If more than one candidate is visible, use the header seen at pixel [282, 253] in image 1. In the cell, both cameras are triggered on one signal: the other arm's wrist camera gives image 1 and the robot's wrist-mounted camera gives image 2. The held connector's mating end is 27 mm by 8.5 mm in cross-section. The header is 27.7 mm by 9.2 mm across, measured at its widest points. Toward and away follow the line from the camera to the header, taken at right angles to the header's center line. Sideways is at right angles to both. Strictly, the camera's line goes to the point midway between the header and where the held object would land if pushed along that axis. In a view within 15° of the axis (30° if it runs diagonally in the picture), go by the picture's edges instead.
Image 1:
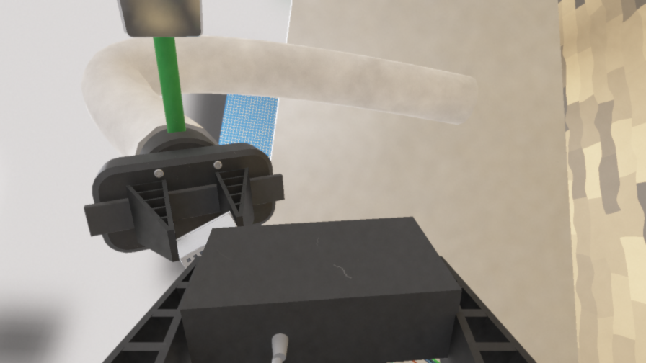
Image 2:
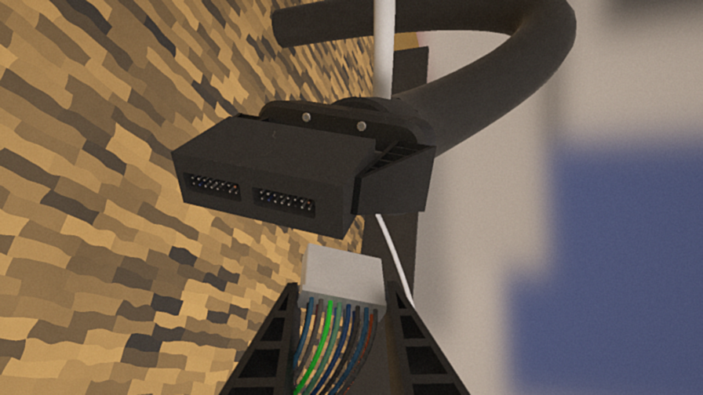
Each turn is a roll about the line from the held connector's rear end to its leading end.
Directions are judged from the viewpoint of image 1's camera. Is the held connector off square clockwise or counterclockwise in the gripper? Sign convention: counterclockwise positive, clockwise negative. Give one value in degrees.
19
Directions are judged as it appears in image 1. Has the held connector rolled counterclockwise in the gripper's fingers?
yes
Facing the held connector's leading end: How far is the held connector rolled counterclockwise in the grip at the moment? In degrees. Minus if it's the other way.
19
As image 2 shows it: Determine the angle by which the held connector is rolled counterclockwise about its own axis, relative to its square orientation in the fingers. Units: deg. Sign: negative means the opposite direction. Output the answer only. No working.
-19
